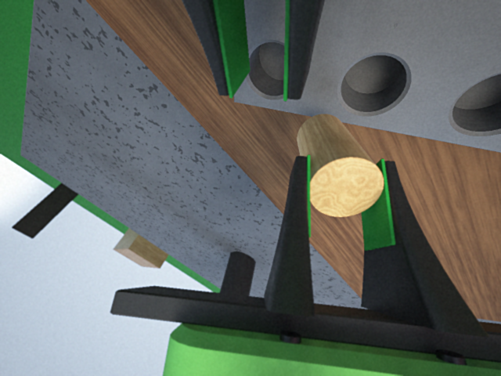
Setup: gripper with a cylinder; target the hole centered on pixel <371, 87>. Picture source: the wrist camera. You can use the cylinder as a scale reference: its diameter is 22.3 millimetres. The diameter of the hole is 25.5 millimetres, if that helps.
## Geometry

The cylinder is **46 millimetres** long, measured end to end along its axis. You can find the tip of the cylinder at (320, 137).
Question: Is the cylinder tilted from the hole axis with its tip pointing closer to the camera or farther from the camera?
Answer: farther
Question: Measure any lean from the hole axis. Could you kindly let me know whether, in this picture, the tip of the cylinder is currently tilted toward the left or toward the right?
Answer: The tip is tilted toward the left.
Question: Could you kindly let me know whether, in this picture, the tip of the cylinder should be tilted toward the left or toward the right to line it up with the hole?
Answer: The tip should be tilted toward the right.
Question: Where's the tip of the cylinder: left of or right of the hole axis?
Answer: left
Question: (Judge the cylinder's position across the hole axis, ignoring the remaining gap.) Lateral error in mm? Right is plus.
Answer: -18 mm
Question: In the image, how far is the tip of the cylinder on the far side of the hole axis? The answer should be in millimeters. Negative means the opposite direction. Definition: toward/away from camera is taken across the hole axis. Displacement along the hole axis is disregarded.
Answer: 17
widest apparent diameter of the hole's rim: 69 px
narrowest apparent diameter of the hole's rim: 53 px
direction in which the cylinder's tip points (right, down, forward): [0.11, -0.54, 0.83]
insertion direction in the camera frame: [0.35, -0.74, 0.57]
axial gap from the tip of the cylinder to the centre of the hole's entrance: 16 mm
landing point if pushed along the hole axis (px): (325, 119)
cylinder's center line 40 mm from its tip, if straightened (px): (303, 200)
